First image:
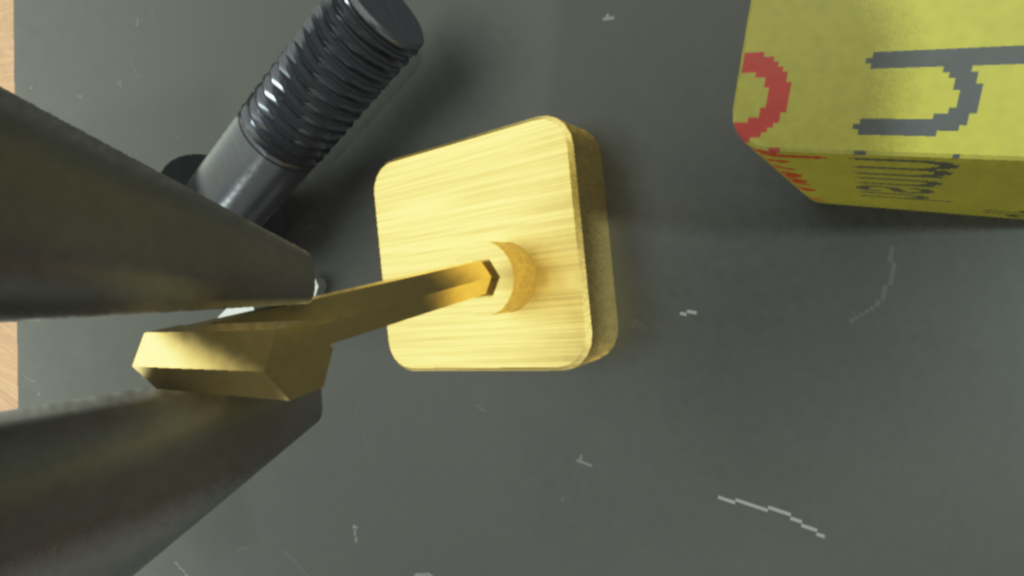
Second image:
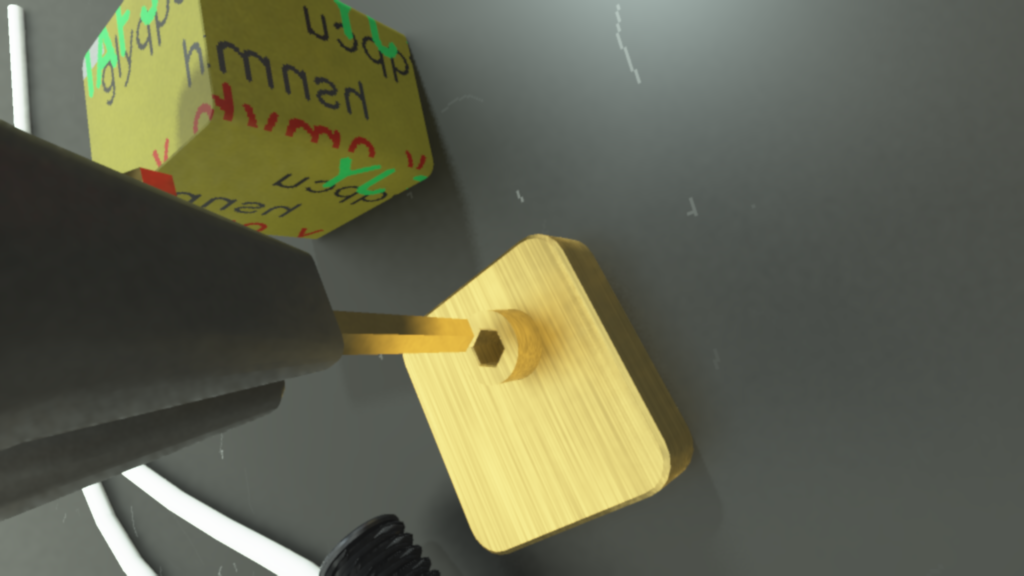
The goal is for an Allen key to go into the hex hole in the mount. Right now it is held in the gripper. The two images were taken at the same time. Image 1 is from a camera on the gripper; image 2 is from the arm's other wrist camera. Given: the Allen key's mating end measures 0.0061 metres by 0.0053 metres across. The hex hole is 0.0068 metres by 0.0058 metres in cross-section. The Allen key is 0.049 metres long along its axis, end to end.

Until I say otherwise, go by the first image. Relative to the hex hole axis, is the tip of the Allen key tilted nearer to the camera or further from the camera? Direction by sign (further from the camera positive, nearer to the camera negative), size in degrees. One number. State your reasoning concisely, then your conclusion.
If it were straight, the Allen key would be seen about 37° from end-on
It's seen about 36° from end-on
Its tail end leans 37 - 36 = 1° nearer to the camera, so its tip points further from the camera
Final answer: 1
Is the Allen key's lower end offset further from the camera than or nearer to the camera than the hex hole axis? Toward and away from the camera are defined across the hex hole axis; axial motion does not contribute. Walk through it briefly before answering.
The first image: tip at [476, 277], hex hole at [482, 278]
The second image: tip at [460, 335], hex hole at [487, 347]
Let g be the gap along the axis, d the offset away from the first image's camera, and s the offset downward in the first image
s ≈ -0.2 mm
In the first image it looks 0.8 mm out along the axis: 0.59 g + 0.81 d = 0.8
In the second image it looks 4.1 mm out along the axis: 0.62 g - 0.26 d - 0.74 s = 4.1
Solving: g = 5.2 mm, d = -2.8 mm
Final answer: nearer
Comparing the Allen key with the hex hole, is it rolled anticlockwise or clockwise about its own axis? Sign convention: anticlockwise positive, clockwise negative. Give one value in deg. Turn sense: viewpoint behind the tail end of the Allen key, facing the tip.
-2
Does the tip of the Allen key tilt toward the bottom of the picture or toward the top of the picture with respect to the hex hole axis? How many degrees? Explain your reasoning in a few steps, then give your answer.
Tip at [476, 277]
30 mm back along its center line: [325, 318]
If it were straight, that would be at [317, 286]
The difference has a component of 32.6 px toward the bottom of the picture
At about 8.85 px/mm, that's 32.6 / 8.85 = 3.7 mm
Its tail end leans asin(3.7 / 30) = 7° that way, so its tip points toward the top of the picture
Final answer: up, 7 degrees
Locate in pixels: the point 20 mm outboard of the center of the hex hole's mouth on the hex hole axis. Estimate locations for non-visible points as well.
[396, 283]
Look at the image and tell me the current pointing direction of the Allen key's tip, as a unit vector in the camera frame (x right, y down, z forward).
[0.52, -0.17, 0.84]
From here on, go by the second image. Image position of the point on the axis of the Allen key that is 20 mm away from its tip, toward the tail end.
[372, 333]
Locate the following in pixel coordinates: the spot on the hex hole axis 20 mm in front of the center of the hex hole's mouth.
[399, 359]
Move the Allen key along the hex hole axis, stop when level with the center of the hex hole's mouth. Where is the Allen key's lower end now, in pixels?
[480, 333]
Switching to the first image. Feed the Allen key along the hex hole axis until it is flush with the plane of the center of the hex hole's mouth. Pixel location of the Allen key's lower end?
[495, 276]
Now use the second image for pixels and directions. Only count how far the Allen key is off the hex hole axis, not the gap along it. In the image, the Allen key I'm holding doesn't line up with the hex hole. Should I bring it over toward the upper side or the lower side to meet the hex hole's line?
lower
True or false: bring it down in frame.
True
